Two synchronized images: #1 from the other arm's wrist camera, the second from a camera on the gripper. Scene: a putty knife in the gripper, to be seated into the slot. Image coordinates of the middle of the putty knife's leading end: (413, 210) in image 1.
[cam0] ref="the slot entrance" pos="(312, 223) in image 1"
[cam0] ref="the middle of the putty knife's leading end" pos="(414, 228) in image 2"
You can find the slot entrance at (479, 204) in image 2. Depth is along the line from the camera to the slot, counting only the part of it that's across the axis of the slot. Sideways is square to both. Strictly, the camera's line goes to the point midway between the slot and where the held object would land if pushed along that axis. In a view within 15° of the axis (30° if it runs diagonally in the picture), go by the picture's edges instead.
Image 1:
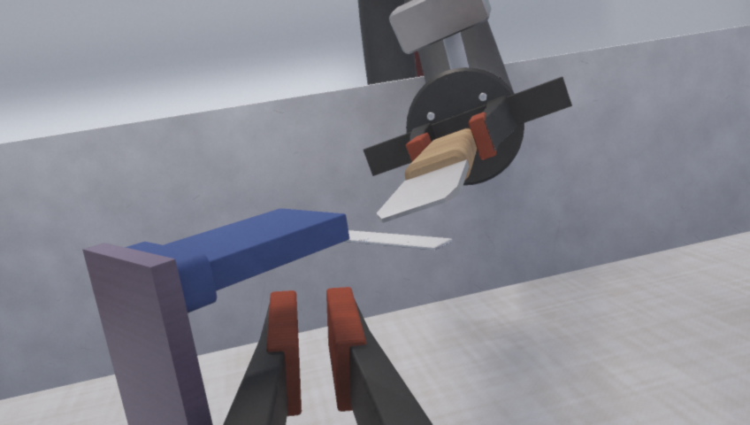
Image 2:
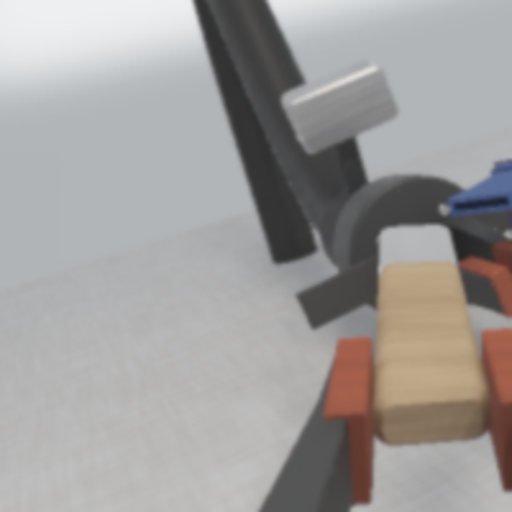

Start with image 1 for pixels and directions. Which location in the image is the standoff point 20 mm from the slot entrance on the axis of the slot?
(369, 203)
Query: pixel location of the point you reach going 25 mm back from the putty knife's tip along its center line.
(424, 192)
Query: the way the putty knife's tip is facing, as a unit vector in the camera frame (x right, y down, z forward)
[-0.19, 0.21, -0.96]
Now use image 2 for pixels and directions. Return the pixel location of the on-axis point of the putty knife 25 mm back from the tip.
(416, 246)
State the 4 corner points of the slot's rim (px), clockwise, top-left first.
(451, 203), (506, 196), (509, 205), (453, 212)
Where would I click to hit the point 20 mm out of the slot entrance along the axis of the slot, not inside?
(452, 221)
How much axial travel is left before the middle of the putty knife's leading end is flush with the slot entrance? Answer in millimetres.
19.5 mm
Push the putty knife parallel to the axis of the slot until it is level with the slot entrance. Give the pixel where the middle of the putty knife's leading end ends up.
(442, 211)
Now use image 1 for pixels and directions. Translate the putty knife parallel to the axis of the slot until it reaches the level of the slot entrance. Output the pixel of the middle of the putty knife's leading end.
(358, 231)
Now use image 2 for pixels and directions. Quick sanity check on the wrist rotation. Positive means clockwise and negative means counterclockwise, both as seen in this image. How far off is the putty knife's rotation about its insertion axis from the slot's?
12.9°
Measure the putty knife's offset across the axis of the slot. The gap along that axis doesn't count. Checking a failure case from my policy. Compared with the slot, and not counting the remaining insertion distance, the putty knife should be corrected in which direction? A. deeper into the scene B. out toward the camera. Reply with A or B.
B
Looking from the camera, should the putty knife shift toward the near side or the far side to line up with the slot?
Near side
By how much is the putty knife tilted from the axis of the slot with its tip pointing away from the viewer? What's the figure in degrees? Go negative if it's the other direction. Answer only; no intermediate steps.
32.8
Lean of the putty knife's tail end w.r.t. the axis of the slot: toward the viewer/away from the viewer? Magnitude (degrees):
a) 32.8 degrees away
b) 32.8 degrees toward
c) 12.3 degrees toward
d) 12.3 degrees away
b
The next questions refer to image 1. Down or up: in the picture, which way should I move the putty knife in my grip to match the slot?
up
